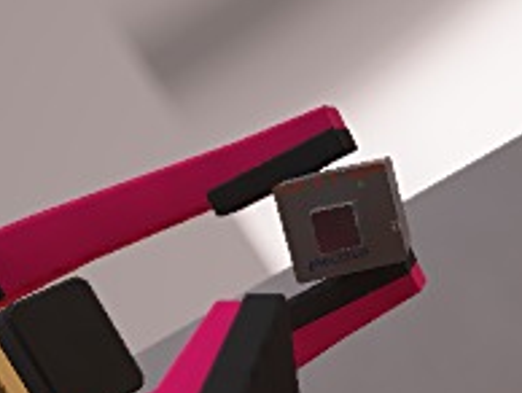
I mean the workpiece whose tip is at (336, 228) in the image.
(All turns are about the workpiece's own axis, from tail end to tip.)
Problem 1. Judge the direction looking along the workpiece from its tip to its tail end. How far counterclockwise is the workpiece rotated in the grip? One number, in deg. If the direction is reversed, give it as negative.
-14
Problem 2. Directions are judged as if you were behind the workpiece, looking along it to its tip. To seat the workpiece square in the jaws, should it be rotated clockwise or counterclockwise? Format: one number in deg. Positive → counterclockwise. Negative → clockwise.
-14
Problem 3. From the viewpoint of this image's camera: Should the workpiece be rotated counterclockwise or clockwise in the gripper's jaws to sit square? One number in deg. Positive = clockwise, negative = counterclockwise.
-14
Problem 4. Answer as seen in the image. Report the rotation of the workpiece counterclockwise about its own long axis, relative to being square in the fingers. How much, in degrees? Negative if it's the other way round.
-14
